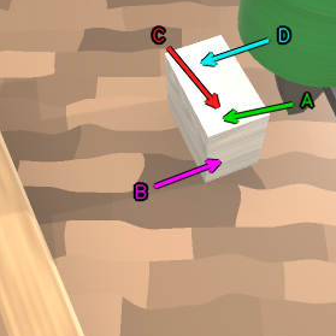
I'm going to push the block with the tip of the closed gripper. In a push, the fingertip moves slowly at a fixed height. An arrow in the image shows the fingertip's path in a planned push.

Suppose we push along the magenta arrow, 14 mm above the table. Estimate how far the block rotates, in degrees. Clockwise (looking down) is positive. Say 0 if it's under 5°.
-32
